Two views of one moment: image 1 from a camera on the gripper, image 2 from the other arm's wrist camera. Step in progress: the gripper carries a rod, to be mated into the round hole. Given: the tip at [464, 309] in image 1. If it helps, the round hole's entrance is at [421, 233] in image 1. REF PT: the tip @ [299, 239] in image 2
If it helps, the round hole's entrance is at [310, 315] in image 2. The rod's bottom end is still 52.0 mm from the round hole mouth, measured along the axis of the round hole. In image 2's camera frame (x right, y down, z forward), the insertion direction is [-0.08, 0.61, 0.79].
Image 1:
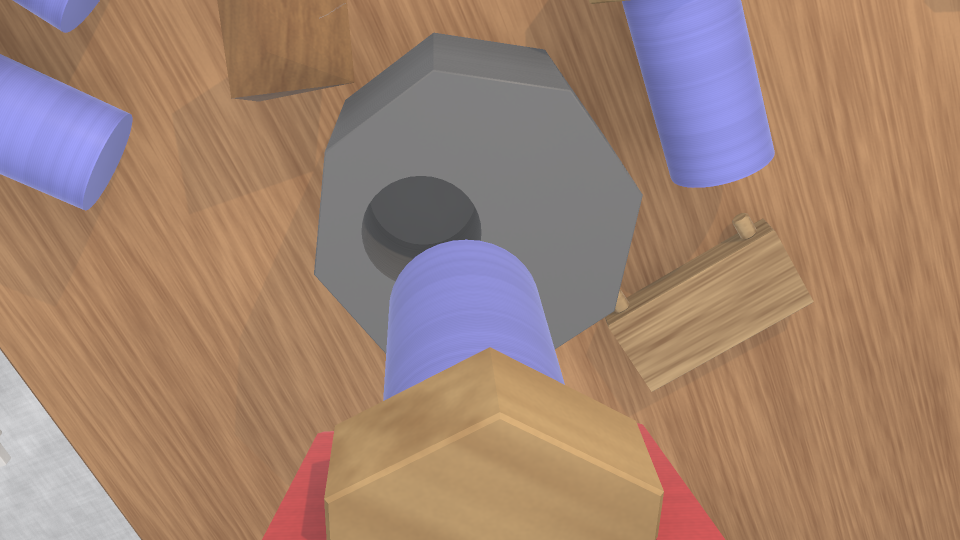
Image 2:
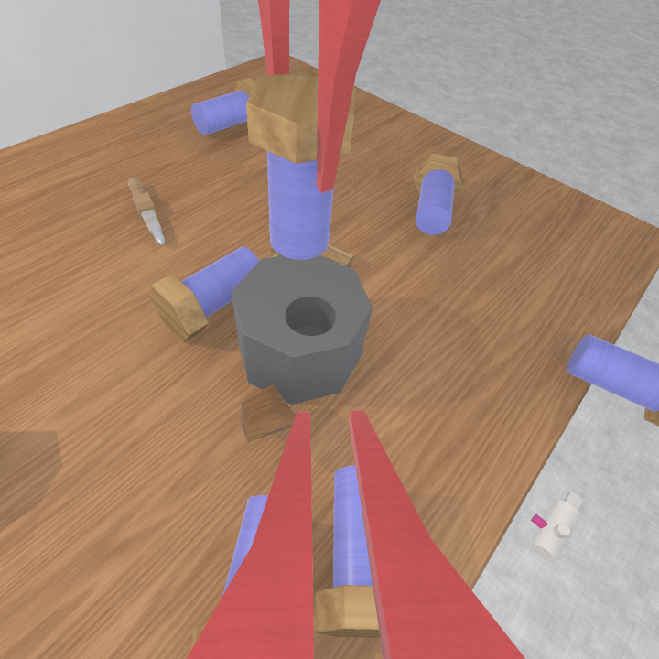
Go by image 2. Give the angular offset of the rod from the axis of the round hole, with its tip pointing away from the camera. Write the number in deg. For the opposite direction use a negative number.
-1

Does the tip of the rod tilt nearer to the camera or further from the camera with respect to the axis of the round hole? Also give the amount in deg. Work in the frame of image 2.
nearer, 1 degree

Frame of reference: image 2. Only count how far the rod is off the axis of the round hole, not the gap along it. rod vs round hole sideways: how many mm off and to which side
8.2 mm, left

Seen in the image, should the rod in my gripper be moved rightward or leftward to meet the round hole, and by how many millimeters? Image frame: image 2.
Rightward, 8.2 mm

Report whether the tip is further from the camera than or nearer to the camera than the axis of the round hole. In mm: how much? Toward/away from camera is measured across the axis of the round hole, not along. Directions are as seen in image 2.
further, 6.2 mm

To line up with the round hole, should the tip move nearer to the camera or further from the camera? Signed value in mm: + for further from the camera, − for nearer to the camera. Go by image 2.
-6.2
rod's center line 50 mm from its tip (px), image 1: [481, 466]
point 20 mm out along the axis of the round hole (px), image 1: [420, 265]
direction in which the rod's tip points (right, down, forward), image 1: [-0.07, -0.41, 0.91]
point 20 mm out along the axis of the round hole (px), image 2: [312, 292]
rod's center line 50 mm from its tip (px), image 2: [302, 147]
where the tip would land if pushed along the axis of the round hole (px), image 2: [297, 306]
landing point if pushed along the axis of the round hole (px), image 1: [458, 215]

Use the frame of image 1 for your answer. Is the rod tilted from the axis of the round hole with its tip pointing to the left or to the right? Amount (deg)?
left, 1 degree
